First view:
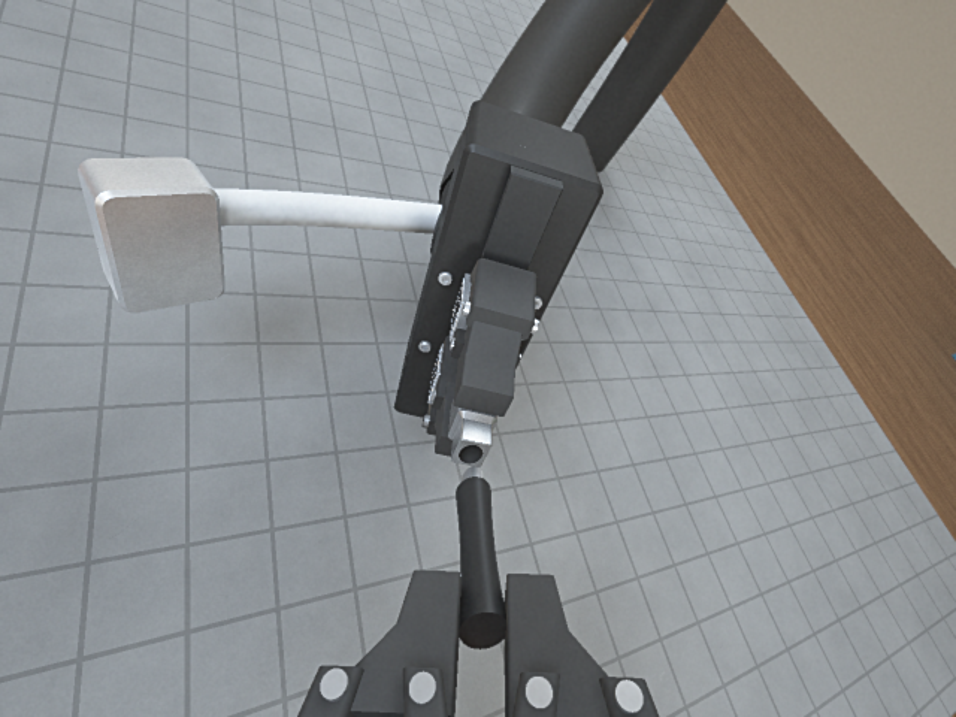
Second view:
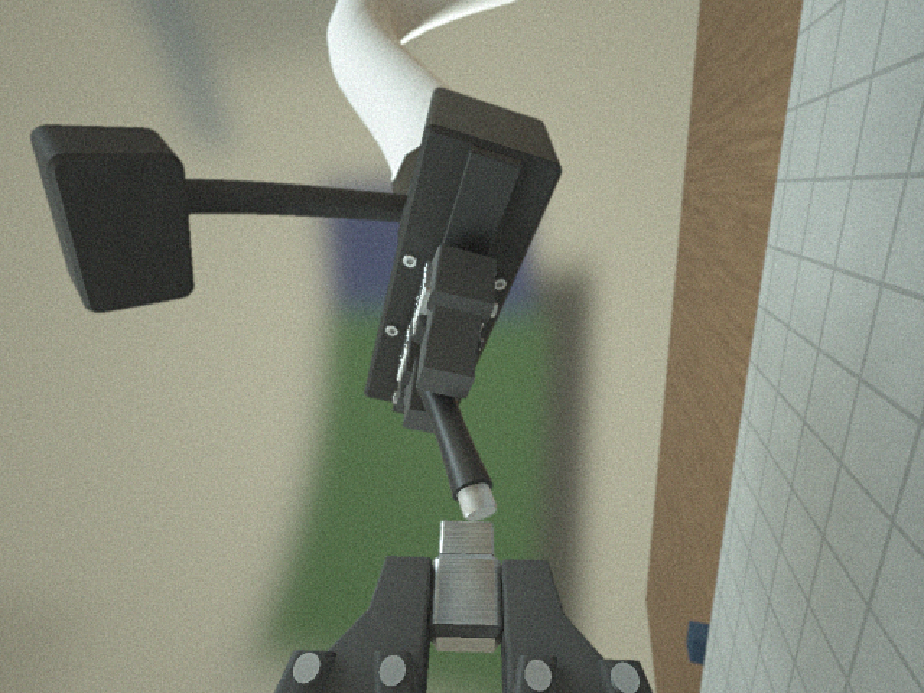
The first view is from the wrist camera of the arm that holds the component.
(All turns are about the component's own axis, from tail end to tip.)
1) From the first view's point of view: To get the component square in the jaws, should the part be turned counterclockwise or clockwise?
Counterclockwise
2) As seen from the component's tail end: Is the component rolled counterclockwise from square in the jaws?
No
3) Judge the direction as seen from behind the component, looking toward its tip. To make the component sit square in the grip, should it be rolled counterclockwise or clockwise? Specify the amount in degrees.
Counterclockwise, 15 degrees
